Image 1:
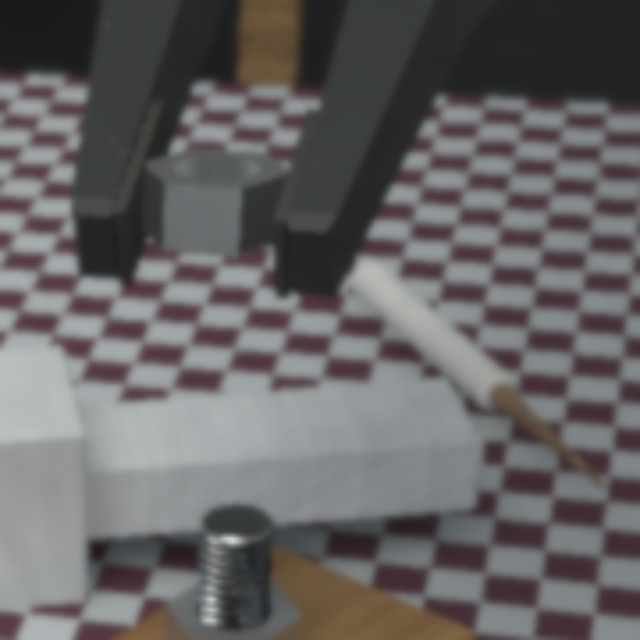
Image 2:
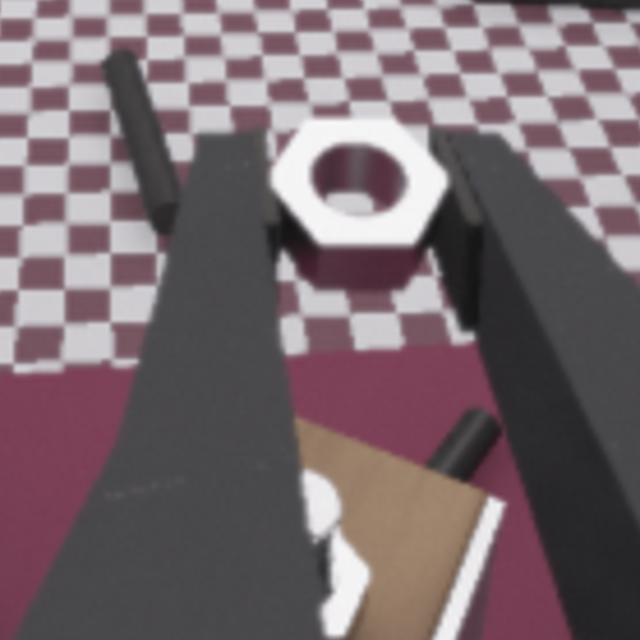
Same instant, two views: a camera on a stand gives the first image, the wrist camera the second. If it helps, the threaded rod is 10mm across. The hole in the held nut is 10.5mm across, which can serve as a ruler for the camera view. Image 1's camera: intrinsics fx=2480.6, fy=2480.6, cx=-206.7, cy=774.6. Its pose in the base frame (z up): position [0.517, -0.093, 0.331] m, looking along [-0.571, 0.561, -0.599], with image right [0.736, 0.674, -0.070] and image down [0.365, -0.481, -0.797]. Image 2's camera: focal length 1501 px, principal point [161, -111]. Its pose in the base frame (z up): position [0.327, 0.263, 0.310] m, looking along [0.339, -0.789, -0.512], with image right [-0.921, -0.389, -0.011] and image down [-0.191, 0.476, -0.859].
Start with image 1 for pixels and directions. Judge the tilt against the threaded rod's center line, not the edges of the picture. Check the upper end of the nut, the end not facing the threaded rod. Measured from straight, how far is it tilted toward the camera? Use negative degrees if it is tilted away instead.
-8°
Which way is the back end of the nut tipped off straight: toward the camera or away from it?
The back end is tipped away from the camera.
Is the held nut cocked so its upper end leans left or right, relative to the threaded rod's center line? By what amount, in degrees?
1° right
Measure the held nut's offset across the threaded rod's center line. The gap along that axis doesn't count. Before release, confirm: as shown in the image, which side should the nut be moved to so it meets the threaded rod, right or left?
Right
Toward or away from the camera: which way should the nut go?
Away from the camera
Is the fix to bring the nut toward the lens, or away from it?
Away from the lens, 1 mm.
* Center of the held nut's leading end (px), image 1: [213, 235]
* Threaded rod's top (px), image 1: [237, 521]
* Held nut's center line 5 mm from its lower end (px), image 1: [215, 196]
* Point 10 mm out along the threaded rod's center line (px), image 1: [240, 456]
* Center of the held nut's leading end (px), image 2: [351, 231]
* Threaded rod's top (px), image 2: [299, 502]
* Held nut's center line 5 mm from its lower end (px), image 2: [355, 200]
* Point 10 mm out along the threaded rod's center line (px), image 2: [303, 446]
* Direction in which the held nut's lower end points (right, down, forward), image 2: [0.00, 0.78, 0.62]
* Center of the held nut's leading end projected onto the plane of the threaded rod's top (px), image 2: [333, 488]
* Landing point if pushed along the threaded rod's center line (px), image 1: [203, 525]
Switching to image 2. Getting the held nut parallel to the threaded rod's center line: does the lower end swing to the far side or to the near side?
Near side
